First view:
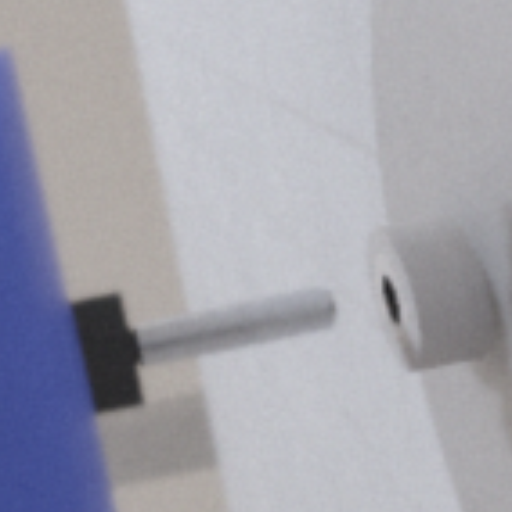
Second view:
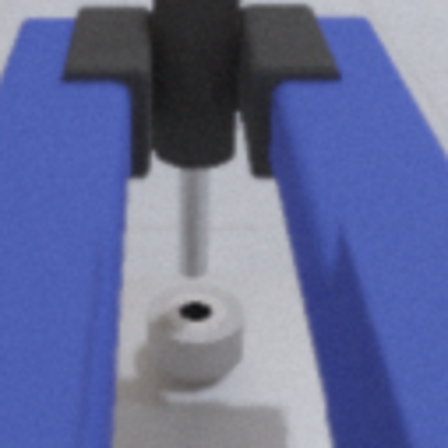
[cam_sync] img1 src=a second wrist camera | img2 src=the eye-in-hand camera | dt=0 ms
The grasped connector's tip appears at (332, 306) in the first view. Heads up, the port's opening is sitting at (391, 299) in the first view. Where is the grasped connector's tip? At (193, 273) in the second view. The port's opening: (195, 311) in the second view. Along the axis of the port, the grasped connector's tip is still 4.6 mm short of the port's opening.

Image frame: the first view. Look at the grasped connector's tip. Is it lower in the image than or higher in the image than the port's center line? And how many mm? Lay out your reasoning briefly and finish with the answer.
Leading end at (332, 306), port at (391, 299)
Gap along the axis ≈ 4.6 mm
Pushed straight in, it lands at (384, 295)
Its miss has a component of 5.6 px up in the image
Scale that way ≈ 11.54 px/mm
Offset = 5.6 / 11.54 = 0.5 mm
Answer: 0.5 mm higher
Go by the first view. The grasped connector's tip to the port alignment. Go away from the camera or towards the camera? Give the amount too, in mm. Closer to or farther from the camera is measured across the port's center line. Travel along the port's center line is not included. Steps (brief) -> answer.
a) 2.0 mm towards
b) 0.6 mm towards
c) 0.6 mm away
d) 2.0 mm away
The first view: leading end at (332, 306), port at (391, 299)
The second view: leading end at (193, 273), port at (195, 311)
Let g be the gap along the axis, d the offset away from the first view's camera, and s the offset downward in the first view
s ≈ -0.5 mm
In the first view it looks 5.0 mm out along the axis: 0.97 g + 0.25 d = 5.0
In the second view it looks -0.4 mm across the axis (right is positive): -0.42 d - 0.91 s = -0.4
Solving: g = 4.6 mm, d = 2.0 mm
Answer: a
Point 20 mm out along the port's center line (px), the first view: (163, 346)
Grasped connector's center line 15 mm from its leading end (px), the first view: (165, 340)
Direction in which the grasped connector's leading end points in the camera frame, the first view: [0.98, -0.21, -0.04]
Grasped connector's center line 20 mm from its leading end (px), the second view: (194, 136)
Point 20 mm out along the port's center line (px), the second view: (197, 177)
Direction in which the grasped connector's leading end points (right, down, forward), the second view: [0.01, 0.92, 0.39]
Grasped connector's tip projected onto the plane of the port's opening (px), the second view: (192, 302)
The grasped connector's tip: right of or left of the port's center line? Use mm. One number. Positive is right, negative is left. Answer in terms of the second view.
-0.4
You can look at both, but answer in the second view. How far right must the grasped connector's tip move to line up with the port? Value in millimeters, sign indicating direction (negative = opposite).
0.4
